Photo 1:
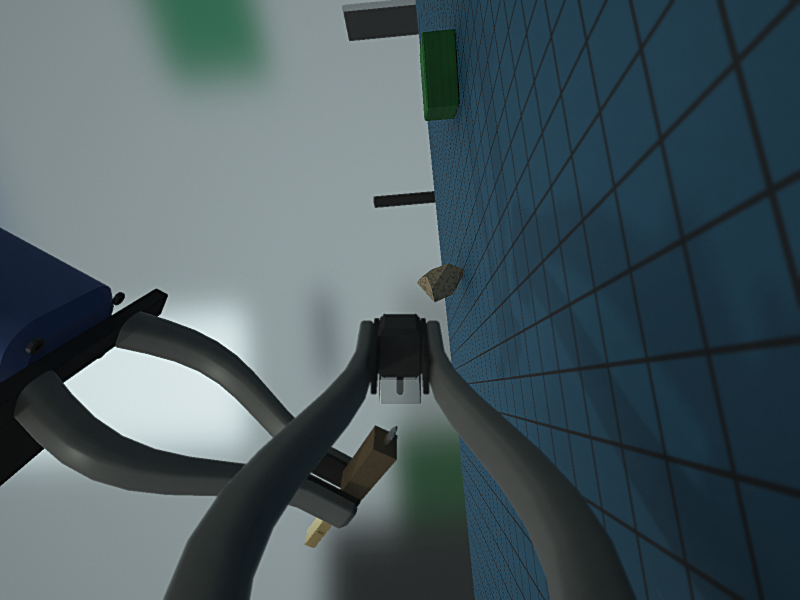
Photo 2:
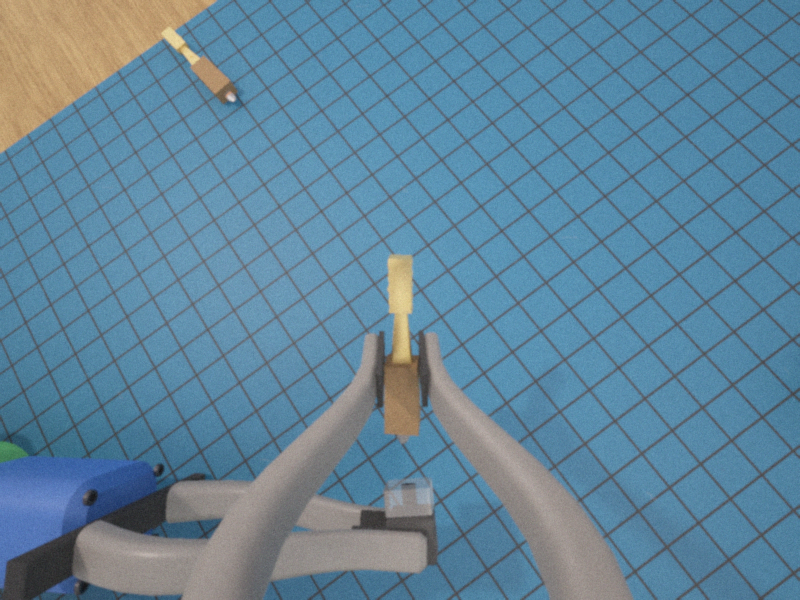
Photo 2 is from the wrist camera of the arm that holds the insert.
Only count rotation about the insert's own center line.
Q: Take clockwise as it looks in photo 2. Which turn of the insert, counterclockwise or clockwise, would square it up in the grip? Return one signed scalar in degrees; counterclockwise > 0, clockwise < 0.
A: +7
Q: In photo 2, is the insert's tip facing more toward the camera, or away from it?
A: Away
